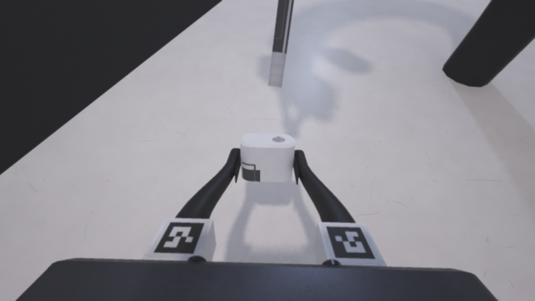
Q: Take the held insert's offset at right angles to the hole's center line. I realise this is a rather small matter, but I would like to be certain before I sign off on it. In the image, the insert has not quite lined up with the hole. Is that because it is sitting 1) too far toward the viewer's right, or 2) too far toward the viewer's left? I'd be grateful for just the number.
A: 2
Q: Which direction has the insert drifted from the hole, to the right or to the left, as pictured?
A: It has drifted to the left.
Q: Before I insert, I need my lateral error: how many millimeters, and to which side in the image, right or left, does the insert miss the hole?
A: 3.5 mm, left
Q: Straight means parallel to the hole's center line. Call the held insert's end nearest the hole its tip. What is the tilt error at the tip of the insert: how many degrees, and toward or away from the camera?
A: 7° toward the camera
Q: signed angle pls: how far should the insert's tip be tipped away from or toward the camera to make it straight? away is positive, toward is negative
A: +7°
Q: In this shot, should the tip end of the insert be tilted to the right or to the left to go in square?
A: It should be tilted to the right.
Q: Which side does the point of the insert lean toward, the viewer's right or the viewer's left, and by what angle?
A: The viewer's left, 5°
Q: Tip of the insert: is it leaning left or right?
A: Left.
